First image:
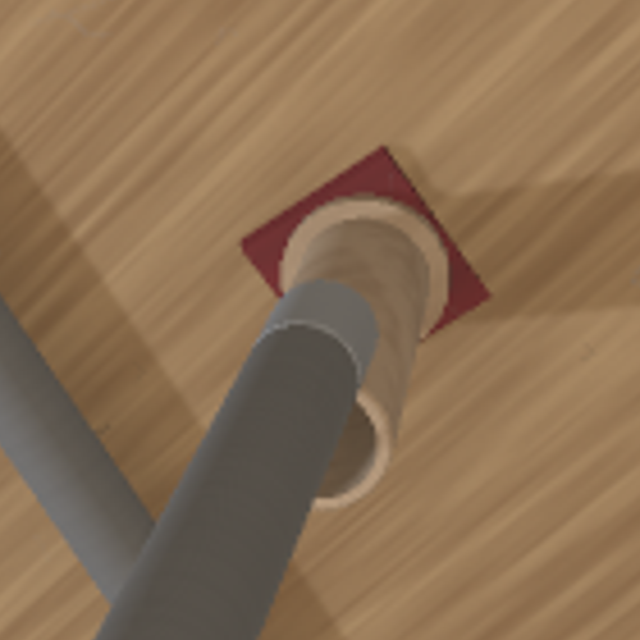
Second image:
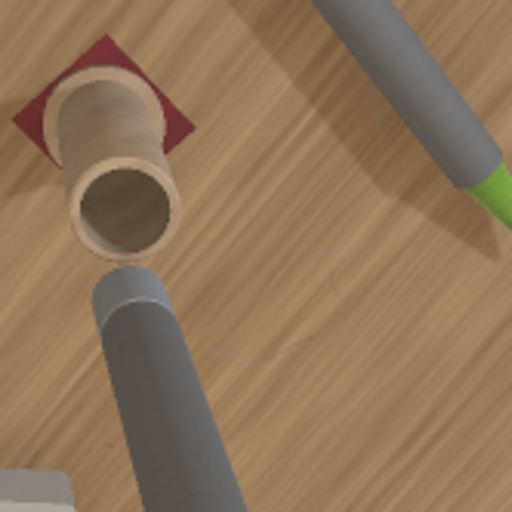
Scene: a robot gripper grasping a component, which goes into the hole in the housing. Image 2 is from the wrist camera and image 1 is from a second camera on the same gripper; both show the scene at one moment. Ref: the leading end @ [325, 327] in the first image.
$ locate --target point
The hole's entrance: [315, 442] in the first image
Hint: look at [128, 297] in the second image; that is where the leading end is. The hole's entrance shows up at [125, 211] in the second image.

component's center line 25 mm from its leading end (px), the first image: [276, 431]
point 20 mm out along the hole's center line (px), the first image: [285, 540]
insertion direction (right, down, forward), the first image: [0.23, -0.37, 0.90]
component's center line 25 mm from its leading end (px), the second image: [153, 377]
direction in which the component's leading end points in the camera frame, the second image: [-0.27, -0.42, 0.86]
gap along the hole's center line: 0.4 mm
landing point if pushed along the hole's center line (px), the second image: [128, 296]
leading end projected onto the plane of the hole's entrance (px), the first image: [326, 326]

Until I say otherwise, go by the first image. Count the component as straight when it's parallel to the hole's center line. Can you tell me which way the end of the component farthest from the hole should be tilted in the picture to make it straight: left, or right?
Right

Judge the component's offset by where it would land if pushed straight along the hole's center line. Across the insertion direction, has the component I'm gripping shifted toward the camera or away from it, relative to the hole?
It has shifted toward the camera.

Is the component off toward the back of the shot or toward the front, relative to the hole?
Toward the front

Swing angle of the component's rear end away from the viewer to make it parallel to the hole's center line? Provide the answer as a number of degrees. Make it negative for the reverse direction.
1

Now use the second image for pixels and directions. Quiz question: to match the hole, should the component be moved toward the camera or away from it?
Toward it

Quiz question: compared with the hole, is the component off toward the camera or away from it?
Away from it
